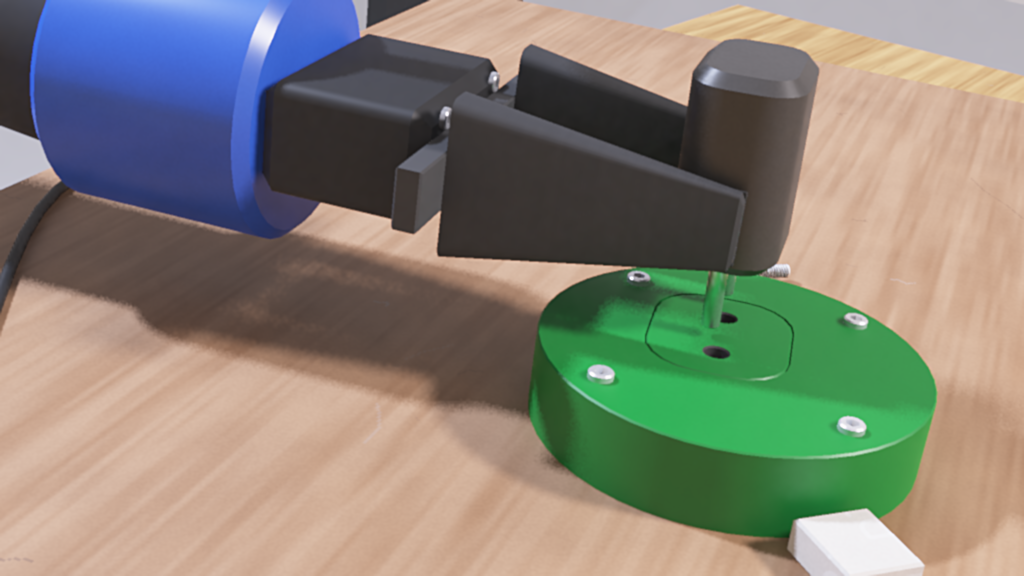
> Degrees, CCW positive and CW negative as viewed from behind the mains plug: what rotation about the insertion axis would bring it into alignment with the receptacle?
4°

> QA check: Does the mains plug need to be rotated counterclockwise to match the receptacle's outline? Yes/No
Yes

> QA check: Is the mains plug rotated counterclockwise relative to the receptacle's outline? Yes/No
No

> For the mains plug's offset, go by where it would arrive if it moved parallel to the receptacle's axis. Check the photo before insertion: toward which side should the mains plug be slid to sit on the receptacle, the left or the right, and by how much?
The right, 2 mm

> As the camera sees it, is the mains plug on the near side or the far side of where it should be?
the far side

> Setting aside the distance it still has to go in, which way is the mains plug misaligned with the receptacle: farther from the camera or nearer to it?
Farther
